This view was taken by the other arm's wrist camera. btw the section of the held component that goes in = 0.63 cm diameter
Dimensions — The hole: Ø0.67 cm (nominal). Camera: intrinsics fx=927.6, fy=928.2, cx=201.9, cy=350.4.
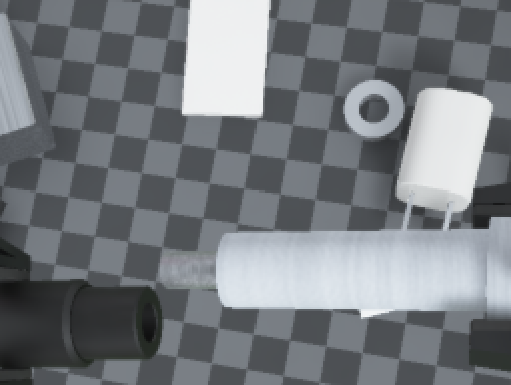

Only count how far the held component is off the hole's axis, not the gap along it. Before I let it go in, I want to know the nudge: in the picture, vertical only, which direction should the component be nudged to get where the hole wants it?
Down

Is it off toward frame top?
Yes

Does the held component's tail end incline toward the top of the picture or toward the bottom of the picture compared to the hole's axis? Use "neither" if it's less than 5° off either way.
neither

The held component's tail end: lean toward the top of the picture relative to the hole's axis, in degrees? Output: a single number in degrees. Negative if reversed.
-2

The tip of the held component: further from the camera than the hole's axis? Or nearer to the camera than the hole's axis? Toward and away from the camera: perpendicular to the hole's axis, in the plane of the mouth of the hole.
nearer

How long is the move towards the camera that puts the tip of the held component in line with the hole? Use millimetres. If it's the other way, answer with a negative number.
-3.6

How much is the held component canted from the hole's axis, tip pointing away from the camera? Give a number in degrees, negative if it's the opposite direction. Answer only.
1

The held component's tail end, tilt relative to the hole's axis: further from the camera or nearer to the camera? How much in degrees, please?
nearer, 1°
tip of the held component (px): [167, 269]
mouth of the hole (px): [150, 322]
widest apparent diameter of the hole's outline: 39 px
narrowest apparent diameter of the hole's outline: 15 px
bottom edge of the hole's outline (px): [150, 341]
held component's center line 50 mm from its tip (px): [480, 270]
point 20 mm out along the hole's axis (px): [262, 320]
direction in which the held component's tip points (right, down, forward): [-0.94, -0.03, 0.35]
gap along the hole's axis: 4.8 mm
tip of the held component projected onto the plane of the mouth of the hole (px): [140, 270]
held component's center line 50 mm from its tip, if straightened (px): [481, 257]
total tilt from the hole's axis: 3°
